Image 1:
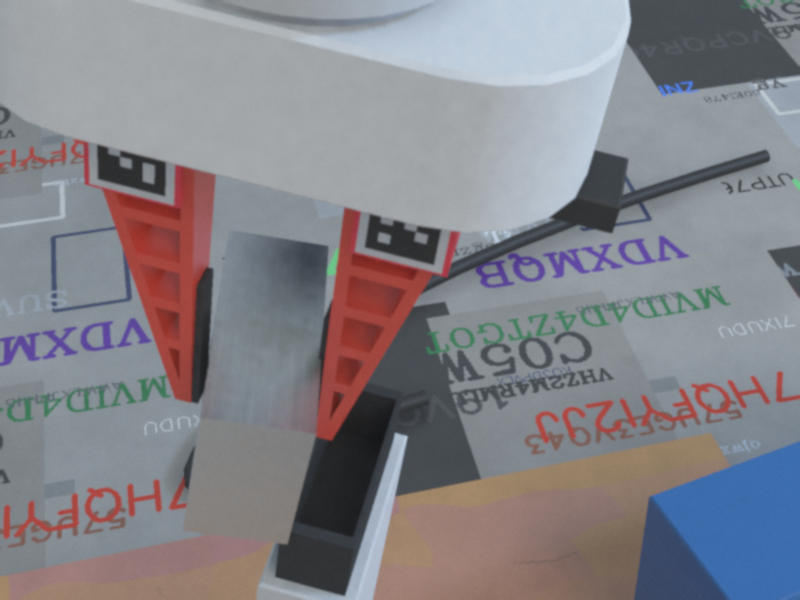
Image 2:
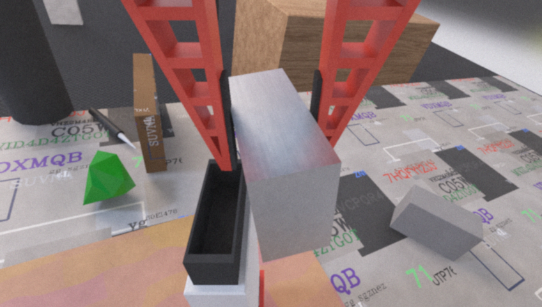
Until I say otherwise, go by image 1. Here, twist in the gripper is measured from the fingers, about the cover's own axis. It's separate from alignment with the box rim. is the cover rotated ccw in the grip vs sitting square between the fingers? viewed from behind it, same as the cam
yes
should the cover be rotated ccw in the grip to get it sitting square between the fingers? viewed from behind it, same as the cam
no
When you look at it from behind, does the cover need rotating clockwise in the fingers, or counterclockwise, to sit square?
clockwise
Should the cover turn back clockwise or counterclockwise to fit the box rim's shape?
clockwise
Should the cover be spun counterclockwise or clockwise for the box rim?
Clockwise
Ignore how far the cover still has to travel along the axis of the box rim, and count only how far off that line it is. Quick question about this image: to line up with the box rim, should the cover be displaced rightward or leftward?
It should be displaced rightward.
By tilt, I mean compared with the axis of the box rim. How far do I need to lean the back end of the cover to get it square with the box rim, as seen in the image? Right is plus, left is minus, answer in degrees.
-4°
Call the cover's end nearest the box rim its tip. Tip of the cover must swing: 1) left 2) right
2
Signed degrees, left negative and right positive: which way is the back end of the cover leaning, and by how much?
+4°
